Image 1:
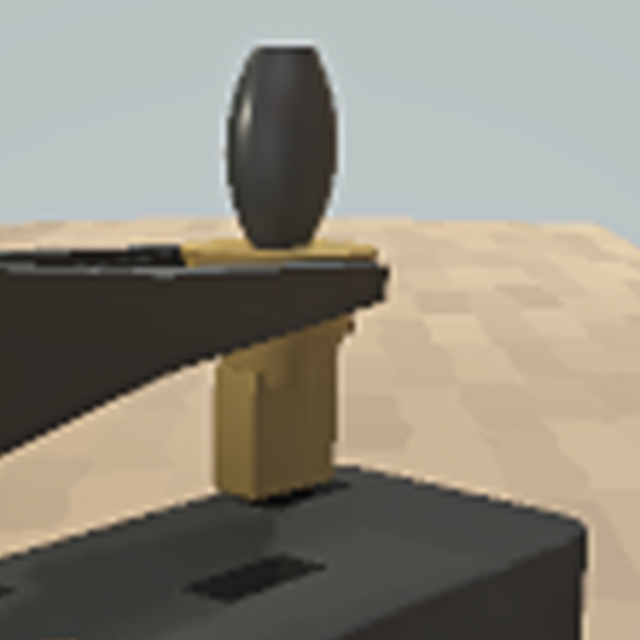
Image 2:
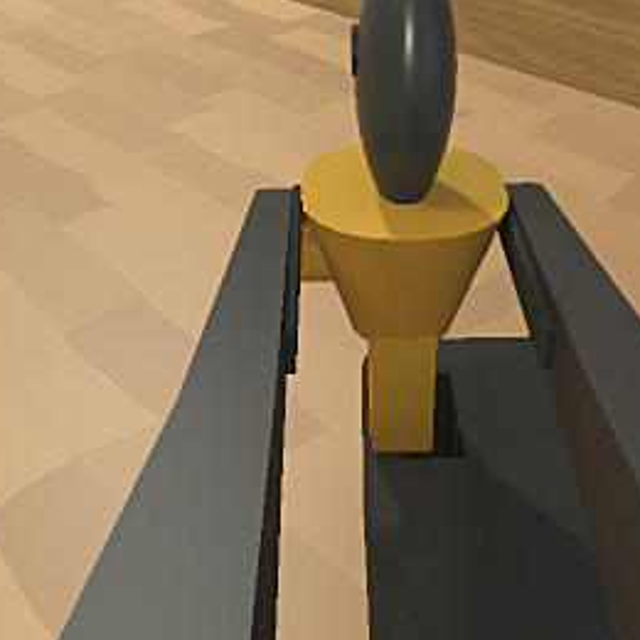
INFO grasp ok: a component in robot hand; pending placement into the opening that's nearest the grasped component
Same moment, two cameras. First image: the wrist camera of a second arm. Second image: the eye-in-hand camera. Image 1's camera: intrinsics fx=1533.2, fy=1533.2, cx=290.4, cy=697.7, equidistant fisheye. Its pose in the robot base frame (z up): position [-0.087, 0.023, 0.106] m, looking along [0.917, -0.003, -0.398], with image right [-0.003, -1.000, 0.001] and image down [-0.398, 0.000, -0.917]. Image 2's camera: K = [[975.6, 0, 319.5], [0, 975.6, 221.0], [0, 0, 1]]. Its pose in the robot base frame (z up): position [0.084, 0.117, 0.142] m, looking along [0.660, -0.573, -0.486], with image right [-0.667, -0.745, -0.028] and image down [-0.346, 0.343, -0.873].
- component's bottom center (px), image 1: (274, 484)
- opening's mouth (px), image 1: (294, 492)
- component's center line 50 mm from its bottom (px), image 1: (281, 198)
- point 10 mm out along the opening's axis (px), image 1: (295, 436)
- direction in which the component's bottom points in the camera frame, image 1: [-0.03, 0.92, 0.38]
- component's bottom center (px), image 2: (398, 411)
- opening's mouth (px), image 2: (427, 413)
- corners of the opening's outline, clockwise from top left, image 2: (394, 374), (449, 373), (465, 457), (402, 459)
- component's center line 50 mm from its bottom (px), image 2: (403, 134)
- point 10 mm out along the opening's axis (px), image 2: (429, 365)
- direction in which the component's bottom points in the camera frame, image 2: [0.02, 0.89, 0.46]
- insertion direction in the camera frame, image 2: [0.03, 0.87, 0.49]
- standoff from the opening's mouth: 0.5 mm
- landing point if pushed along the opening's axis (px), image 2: (397, 413)
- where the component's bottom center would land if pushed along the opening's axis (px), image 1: (274, 487)
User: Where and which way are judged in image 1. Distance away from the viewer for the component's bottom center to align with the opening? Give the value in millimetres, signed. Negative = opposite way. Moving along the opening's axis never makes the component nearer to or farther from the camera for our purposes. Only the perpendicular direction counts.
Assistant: -3.4
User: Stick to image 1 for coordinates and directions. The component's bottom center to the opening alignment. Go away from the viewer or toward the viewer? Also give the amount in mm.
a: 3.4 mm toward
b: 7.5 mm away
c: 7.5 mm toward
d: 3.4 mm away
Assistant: a
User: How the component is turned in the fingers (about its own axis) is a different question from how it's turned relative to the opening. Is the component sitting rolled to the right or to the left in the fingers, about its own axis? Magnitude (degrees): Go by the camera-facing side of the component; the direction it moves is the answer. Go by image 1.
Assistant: 0 degrees
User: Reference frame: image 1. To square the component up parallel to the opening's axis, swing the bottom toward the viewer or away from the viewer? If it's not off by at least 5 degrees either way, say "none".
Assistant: none
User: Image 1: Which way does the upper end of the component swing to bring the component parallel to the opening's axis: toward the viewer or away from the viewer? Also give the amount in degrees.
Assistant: toward, 1 degree
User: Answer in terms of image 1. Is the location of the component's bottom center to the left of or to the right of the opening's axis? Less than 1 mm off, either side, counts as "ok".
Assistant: left
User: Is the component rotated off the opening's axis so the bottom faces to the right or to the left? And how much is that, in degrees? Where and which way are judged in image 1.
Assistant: left, 1 degree
